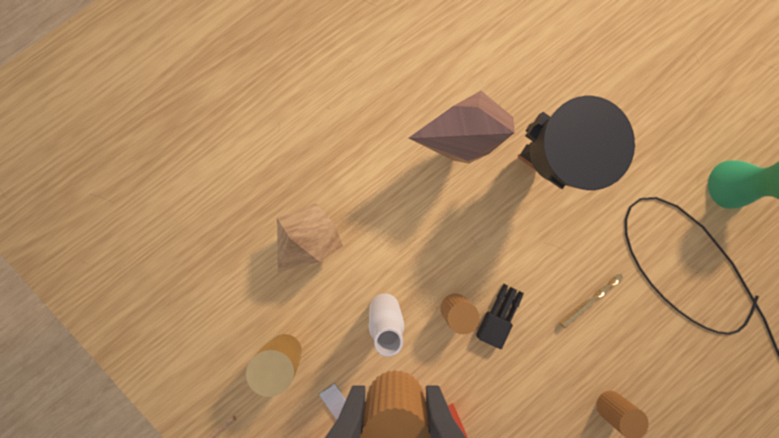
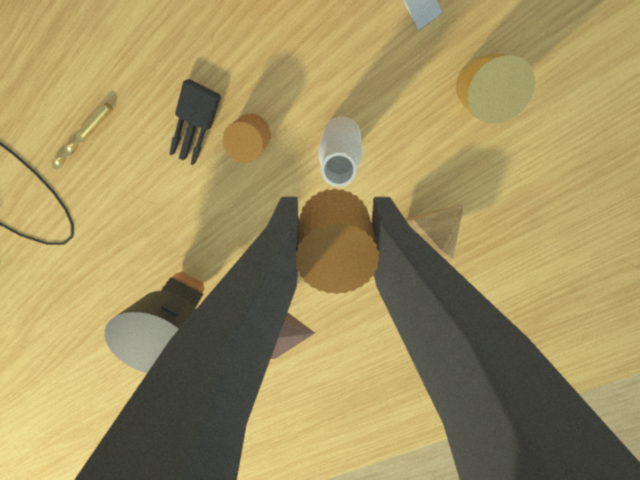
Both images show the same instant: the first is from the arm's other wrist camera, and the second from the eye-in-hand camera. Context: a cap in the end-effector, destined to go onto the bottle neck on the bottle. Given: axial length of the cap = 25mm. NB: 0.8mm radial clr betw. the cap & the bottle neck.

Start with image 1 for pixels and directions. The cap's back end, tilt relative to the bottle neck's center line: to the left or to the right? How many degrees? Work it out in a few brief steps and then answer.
Leading end at [395, 399]
20 mm back along its center line: [395, 433]
If it were straight, that would be at [399, 433]
The difference has a component of 4.2 px to the left
At about 2.83 px/mm, that's 4.2 / 2.83 = 1.5 mm
Its back end leans asin(1.5 / 20) = 4° that way, so its leading end points to the right
Final answer: left, 4°
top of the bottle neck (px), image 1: [388, 342]
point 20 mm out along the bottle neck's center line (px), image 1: [390, 358]
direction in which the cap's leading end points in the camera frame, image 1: [0.00, 0.00, 1.00]
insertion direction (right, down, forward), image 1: [-0.07, 0.00, 1.00]
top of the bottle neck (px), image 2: [338, 170]
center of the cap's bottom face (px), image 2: [334, 221]
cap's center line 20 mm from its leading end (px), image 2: [336, 251]
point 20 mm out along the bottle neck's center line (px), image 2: [337, 185]
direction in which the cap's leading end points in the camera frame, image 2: [0.00, -0.50, 0.86]
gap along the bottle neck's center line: 55.5 mm
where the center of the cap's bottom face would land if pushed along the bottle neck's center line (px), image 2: [338, 168]
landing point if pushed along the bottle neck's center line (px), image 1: [388, 343]

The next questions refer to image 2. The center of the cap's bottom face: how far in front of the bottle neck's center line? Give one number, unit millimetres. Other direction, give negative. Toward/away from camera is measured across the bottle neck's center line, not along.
0.5

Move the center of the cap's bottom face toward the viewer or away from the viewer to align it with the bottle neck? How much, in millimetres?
away, 0.5 mm
